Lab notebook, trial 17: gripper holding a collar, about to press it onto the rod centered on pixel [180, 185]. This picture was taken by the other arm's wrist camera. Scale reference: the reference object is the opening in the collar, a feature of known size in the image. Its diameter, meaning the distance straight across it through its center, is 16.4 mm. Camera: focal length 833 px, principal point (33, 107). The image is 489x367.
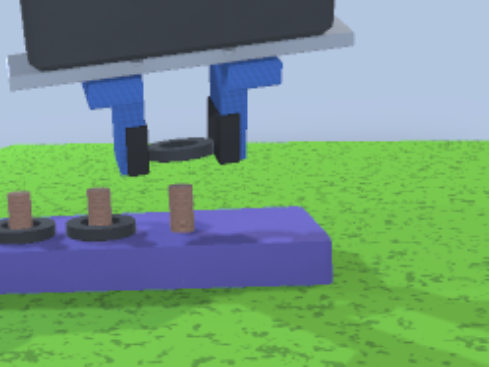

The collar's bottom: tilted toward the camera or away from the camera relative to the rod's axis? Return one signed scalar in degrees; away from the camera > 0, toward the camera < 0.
2

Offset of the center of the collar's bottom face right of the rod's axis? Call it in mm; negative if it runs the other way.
0.5

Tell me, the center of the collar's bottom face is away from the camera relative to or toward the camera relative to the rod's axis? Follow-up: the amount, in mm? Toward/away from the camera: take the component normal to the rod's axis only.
Unclear from this view: probably between 0.0 mm and 18.0 mm away. I'd look again from closer, or from another side.

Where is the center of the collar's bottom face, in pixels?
(179, 155)

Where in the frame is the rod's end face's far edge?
(180, 183)

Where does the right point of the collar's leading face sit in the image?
(214, 152)

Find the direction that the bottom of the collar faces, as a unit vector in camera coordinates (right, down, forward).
[0.13, 0.99, 0.10]

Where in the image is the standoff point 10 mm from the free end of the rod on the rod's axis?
(178, 160)

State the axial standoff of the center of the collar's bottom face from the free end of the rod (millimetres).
10.0 mm

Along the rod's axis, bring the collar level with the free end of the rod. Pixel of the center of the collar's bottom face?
(181, 179)

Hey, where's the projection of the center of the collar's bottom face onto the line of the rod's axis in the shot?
(178, 160)
